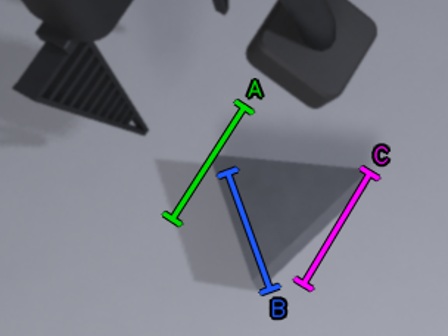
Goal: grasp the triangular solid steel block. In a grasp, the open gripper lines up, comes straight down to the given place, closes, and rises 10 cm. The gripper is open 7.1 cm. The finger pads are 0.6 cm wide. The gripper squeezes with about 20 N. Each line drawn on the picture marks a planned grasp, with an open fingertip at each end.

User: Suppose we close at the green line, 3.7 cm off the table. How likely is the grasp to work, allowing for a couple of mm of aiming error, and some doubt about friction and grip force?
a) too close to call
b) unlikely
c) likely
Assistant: b
